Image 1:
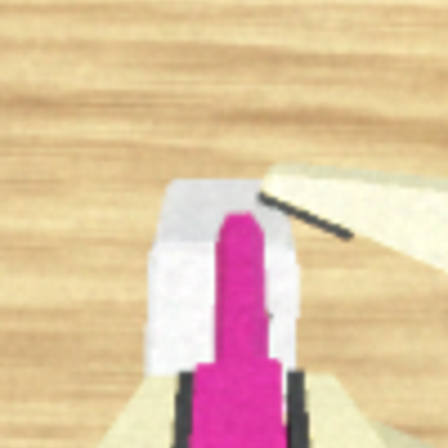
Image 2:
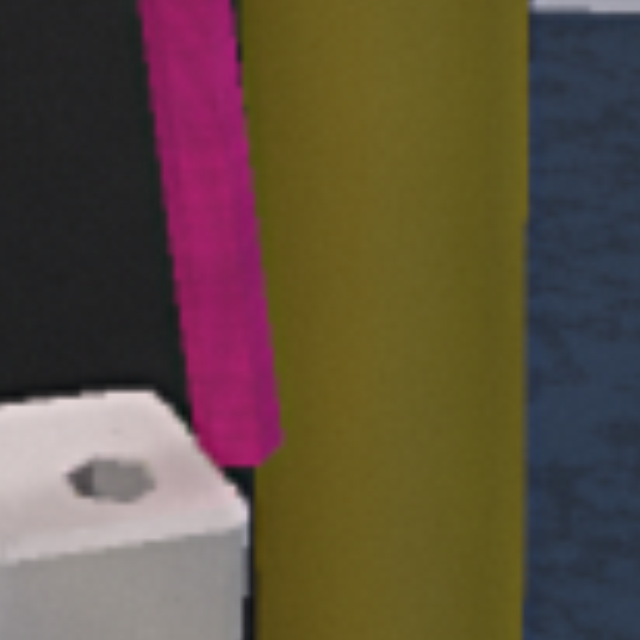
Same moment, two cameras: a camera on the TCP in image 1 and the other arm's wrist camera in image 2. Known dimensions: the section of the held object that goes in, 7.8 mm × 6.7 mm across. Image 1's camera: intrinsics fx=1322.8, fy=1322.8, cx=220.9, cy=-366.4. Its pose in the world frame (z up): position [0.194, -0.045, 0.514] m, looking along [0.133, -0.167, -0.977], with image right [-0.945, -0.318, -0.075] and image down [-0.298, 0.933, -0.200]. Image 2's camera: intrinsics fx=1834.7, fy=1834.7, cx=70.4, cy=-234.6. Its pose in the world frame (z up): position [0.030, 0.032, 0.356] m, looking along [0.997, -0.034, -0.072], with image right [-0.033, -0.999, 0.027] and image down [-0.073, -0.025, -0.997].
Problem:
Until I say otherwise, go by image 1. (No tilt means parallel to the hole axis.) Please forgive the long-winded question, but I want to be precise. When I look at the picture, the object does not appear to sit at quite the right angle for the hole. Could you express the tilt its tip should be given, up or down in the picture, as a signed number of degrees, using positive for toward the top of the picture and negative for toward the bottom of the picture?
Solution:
-10.8°
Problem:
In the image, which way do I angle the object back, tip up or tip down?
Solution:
Tip down
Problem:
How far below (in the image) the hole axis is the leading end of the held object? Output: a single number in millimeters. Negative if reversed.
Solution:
-12.8
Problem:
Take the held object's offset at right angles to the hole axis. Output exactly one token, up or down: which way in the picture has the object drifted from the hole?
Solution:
up
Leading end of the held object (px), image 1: (240, 232)
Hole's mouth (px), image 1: (245, 316)
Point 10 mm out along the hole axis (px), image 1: (245, 336)
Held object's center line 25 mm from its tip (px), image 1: (240, 309)
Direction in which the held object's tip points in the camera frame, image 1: [0.01, 0.01, 1.00]
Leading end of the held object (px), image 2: (239, 444)
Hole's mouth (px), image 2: (111, 476)
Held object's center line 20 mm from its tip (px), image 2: (214, 240)
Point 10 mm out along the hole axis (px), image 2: (116, 368)
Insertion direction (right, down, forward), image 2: [-0.05, 0.99, 0.13]
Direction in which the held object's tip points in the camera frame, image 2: [0.13, 0.97, 0.19]
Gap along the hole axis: 0.8 mm
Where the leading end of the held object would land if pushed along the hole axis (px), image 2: (239, 452)
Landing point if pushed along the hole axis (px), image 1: (240, 231)
